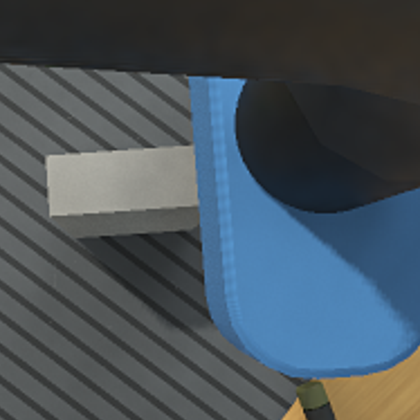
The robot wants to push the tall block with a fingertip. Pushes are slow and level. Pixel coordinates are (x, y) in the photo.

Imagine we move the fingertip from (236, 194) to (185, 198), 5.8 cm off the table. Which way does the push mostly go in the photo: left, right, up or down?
left

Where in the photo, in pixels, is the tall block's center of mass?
(132, 199)

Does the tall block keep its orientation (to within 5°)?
Yes.
